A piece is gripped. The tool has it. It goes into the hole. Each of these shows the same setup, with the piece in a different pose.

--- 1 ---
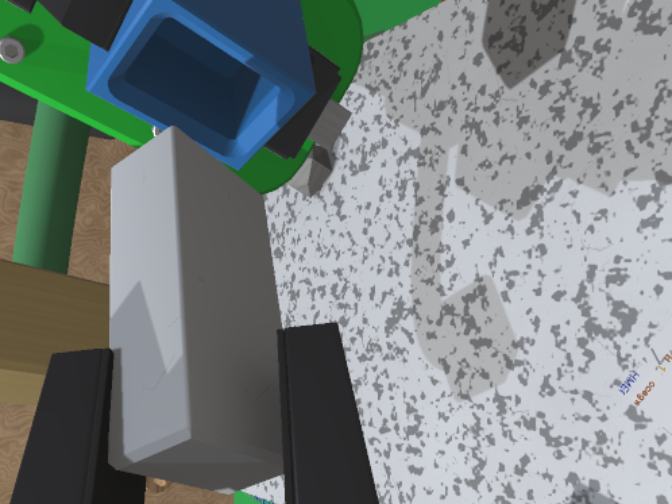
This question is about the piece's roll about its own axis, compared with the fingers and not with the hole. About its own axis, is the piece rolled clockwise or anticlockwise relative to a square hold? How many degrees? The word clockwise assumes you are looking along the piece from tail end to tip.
anticlockwise, 29.4°
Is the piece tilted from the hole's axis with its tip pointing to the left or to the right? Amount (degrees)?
left, 2.2°
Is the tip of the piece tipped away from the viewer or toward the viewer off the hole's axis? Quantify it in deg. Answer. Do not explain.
toward, 1.3°
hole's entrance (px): (204, 93)
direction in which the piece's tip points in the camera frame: [-0.16, -0.85, 0.50]

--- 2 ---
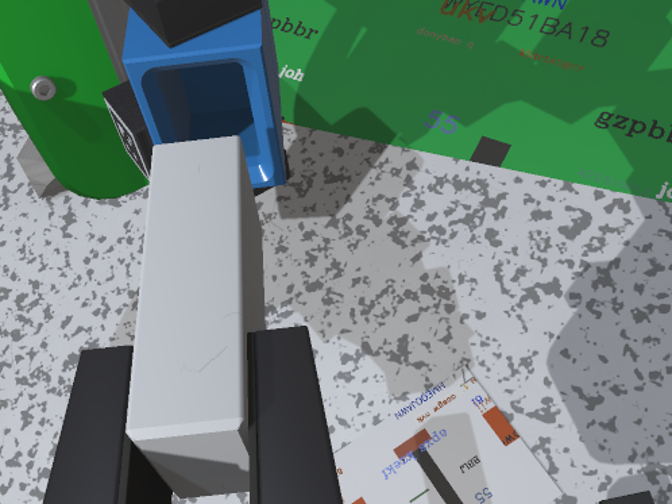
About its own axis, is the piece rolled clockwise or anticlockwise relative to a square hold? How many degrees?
0.0°
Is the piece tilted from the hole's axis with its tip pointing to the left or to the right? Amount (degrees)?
0.0°
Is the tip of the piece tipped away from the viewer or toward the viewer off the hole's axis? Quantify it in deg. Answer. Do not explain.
0.0°
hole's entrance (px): (213, 130)
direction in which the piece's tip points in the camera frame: [-0.08, -0.83, 0.55]

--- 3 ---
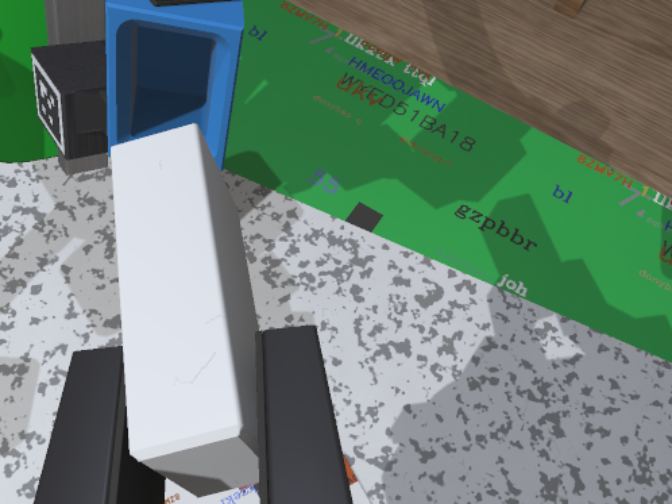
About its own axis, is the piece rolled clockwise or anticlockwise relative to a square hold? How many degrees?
anticlockwise, 5.7°
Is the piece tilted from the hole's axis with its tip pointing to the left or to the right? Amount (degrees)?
left, 7.6°
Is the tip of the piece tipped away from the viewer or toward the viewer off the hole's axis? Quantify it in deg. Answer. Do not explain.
toward, 7.9°
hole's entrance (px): (171, 98)
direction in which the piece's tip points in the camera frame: [-0.20, -0.86, 0.47]

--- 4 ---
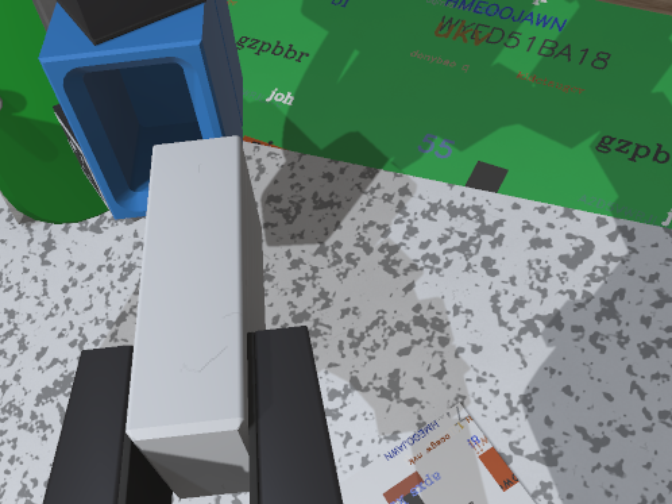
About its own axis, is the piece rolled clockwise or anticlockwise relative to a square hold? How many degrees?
0.0°
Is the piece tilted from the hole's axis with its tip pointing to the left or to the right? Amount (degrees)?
left, 1.0°
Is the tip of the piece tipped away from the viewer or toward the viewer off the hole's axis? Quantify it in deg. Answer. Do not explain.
toward, 2.3°
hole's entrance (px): (152, 142)
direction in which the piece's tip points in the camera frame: [-0.08, -0.83, 0.55]

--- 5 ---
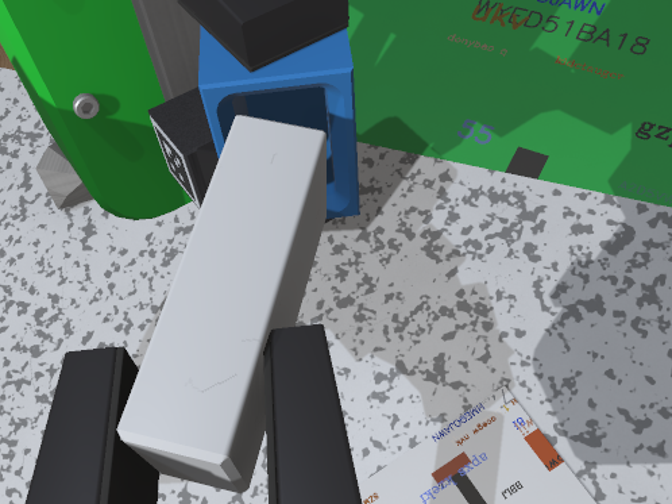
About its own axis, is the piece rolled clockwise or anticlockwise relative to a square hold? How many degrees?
clockwise, 3.6°
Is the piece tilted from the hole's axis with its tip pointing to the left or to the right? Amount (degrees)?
right, 18.3°
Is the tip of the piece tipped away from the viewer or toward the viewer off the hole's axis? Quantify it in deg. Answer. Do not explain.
toward, 10.1°
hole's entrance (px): (288, 159)
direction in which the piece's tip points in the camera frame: [0.23, -0.89, 0.39]

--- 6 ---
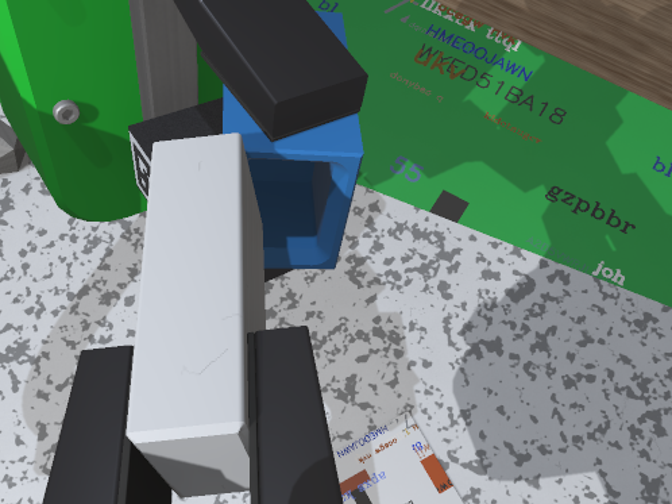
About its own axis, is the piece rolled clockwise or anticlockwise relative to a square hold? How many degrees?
0.0°
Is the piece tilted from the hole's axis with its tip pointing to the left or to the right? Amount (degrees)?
0.0°
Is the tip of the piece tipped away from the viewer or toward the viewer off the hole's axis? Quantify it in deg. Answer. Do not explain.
away, 0.4°
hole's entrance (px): (286, 217)
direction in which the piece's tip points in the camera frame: [-0.08, -0.84, 0.54]

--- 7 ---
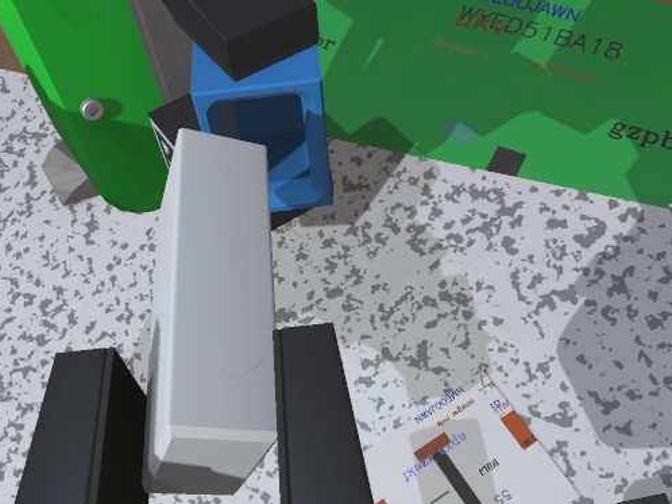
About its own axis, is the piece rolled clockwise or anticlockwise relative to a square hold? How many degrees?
clockwise, 24.7°
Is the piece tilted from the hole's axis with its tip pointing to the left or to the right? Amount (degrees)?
left, 0.3°
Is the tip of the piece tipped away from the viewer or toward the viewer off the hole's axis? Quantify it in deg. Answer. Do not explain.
toward, 2.3°
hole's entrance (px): (269, 156)
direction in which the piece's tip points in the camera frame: [-0.08, -0.85, 0.52]

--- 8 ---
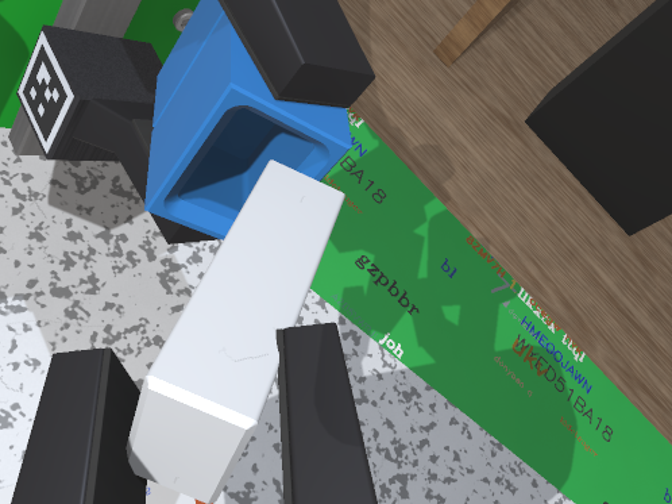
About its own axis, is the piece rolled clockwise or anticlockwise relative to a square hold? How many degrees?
clockwise, 26.2°
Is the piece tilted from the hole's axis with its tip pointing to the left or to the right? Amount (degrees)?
right, 18.4°
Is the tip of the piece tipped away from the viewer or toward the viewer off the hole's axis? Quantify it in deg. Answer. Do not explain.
away, 11.4°
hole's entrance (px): (244, 181)
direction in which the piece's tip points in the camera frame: [0.23, -0.68, 0.70]
